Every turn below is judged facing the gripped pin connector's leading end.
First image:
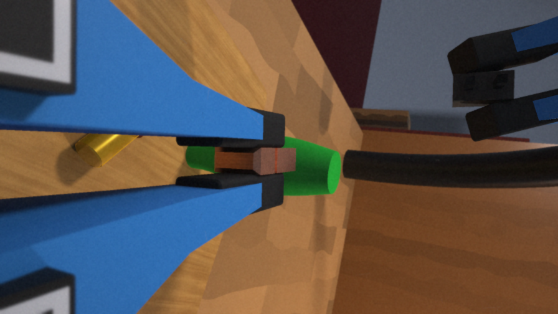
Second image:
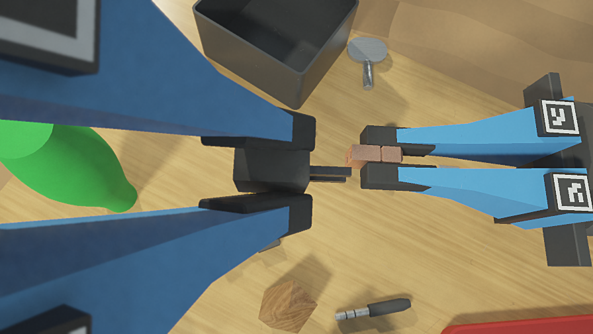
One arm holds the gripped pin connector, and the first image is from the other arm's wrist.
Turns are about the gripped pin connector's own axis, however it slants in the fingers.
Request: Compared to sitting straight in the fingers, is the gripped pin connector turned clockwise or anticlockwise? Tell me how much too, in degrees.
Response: 16 degrees clockwise
